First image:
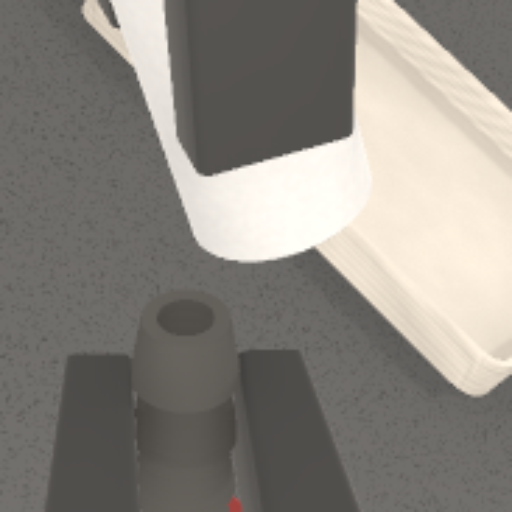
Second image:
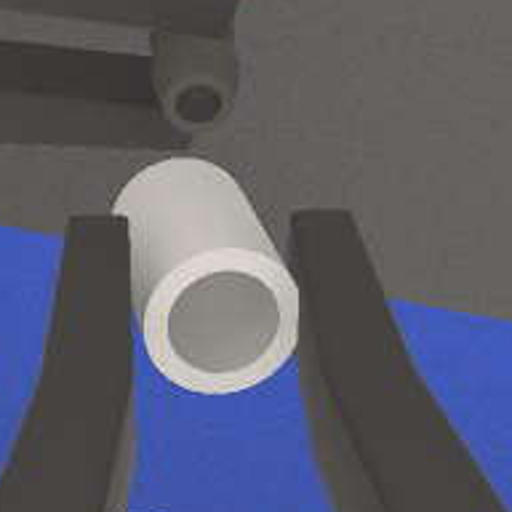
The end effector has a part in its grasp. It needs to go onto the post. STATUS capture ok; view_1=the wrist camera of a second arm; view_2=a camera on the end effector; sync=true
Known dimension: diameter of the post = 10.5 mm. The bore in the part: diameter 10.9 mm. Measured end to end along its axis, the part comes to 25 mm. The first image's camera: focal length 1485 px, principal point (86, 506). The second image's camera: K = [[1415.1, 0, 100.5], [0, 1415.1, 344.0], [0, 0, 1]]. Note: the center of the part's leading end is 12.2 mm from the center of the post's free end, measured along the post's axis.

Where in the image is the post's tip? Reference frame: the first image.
(185, 317)
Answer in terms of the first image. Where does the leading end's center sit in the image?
(281, 205)
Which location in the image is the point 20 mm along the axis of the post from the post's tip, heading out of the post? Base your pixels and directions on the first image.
(188, 122)
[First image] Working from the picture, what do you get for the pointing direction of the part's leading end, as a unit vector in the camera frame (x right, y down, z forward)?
[0.33, 0.68, 0.65]
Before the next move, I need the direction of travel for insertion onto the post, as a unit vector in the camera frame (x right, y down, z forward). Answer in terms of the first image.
[0.04, 0.69, 0.72]
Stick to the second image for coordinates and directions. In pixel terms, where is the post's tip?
(198, 104)
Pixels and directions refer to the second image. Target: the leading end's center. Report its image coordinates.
(179, 223)
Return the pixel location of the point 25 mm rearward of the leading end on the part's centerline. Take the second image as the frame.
(223, 322)
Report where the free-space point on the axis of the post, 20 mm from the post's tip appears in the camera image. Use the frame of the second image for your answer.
(209, 213)
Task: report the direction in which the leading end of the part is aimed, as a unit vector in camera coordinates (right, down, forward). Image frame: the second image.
[-0.12, -0.45, 0.88]
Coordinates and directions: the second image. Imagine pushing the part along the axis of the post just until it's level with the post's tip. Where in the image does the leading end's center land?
(174, 158)
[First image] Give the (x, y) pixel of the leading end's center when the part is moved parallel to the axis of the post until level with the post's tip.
(274, 319)
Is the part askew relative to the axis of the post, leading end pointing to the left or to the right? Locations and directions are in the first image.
Right
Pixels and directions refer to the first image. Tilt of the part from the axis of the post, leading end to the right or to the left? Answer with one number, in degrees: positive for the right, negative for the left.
17
